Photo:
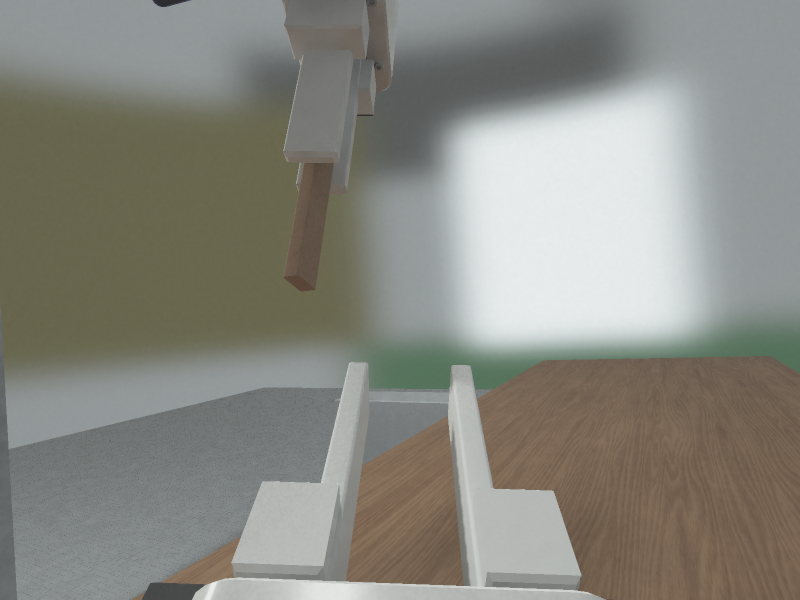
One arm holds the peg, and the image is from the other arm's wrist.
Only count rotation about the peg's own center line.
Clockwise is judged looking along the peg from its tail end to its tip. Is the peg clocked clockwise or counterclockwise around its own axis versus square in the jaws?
clockwise
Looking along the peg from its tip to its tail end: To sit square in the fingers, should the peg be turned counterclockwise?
no
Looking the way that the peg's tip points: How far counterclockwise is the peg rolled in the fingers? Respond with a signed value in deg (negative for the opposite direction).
-16.7
